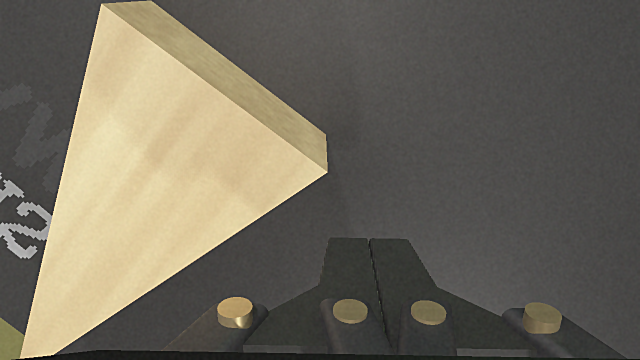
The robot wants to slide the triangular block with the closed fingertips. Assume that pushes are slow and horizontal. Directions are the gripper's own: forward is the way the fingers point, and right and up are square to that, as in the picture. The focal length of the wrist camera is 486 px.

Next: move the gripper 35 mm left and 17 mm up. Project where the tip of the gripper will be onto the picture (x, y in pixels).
[172, 176]

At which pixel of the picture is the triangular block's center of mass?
[161, 180]

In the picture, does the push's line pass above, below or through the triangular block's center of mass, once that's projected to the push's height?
Above it

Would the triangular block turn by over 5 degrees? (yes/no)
yes
